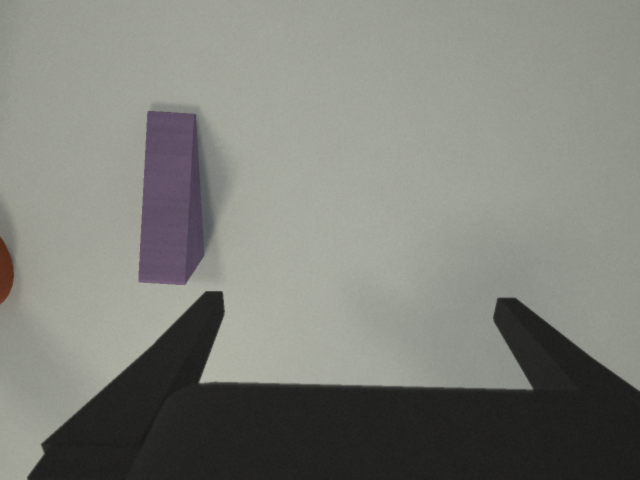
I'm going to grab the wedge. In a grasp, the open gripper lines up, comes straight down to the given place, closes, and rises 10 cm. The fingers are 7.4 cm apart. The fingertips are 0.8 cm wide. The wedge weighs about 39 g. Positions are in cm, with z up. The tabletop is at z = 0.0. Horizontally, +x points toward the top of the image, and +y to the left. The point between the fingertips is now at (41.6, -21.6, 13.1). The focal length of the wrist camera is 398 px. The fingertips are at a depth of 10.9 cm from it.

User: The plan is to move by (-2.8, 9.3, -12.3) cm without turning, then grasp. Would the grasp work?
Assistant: Yes

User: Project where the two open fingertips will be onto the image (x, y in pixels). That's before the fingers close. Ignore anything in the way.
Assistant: (120, 229) and (246, 231)
